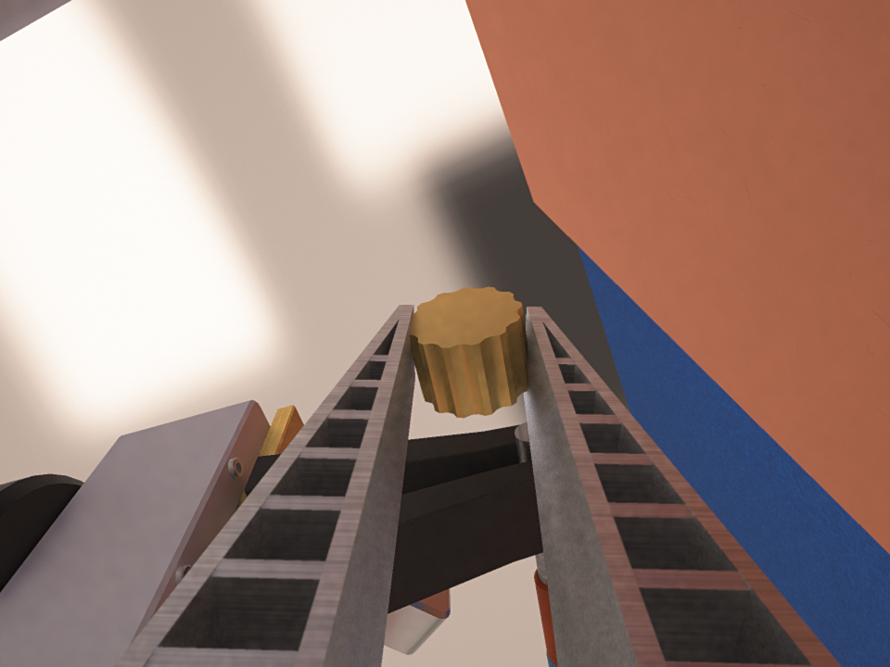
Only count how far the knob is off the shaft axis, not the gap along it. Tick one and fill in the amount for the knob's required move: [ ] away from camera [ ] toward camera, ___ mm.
Toward camera, 1.2 mm

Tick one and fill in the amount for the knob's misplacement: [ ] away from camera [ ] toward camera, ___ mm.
Away from camera, 1.2 mm

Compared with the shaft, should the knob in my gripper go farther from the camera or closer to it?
It should go closer to the camera.

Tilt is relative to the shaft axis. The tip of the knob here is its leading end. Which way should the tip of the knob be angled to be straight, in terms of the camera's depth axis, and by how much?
Toward the camera, 4°

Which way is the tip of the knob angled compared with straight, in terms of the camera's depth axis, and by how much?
Away from the camera, 4°

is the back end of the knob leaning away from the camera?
no

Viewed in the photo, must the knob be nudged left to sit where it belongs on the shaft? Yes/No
No
